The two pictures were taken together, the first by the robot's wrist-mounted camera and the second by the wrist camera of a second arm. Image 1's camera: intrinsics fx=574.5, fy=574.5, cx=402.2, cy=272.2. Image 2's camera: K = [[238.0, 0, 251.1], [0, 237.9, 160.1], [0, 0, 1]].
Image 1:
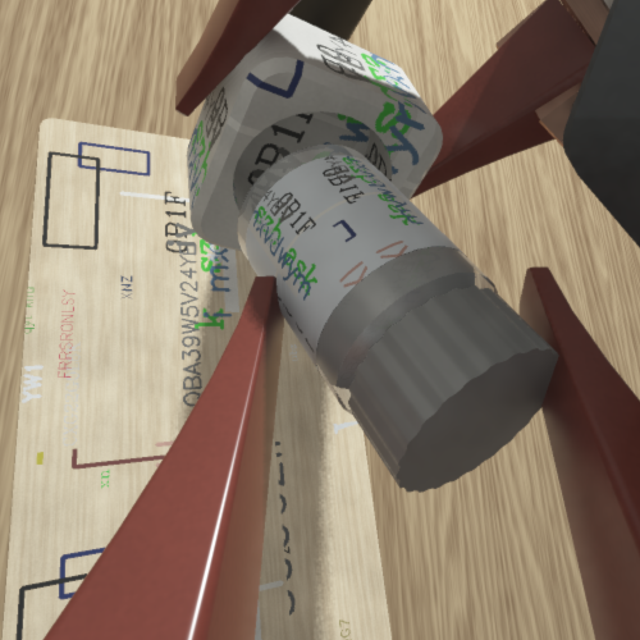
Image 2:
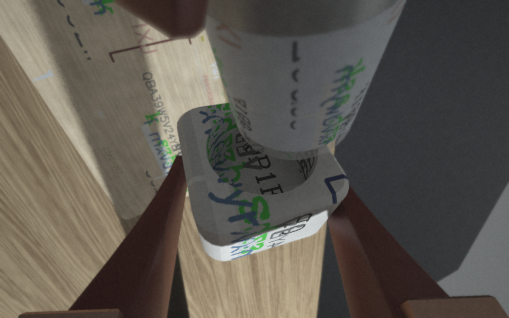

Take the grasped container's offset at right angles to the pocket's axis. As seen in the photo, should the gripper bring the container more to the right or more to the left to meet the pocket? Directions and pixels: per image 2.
It should bring it more to the left.
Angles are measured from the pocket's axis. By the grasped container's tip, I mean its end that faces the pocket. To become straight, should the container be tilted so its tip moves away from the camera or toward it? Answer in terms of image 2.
It should be tilted so its tip moves toward the camera.
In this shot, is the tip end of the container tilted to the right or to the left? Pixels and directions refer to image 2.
It's tilted to the right.
